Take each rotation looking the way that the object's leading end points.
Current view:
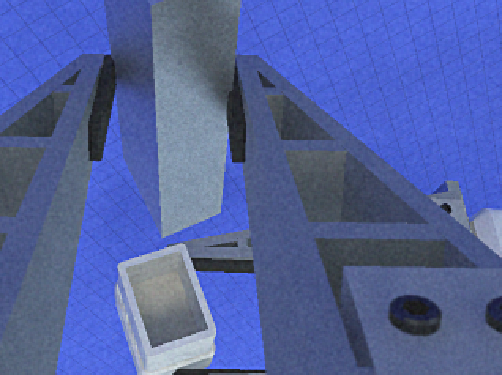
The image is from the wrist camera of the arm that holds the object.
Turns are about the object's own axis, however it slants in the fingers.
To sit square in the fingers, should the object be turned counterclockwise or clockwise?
Clockwise
